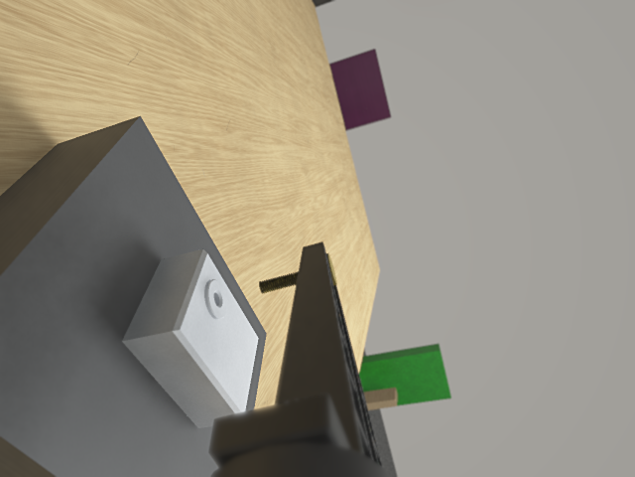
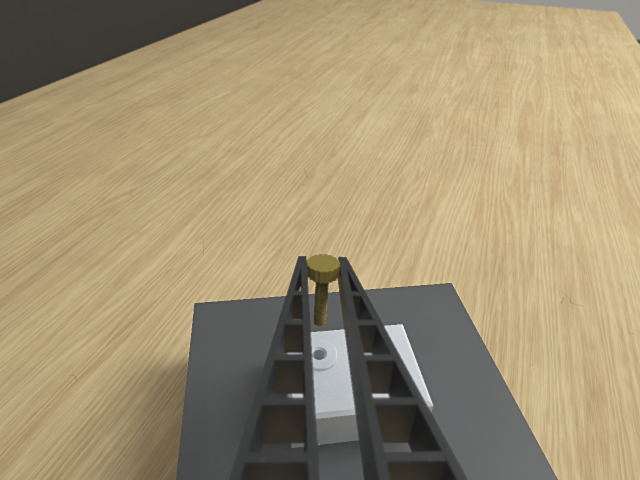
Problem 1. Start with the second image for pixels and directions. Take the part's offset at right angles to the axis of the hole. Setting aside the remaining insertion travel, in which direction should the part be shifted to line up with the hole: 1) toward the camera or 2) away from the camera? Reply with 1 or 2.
1

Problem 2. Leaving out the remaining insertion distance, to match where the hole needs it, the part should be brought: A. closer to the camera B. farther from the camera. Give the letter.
A

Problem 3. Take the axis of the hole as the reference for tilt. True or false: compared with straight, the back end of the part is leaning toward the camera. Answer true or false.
false
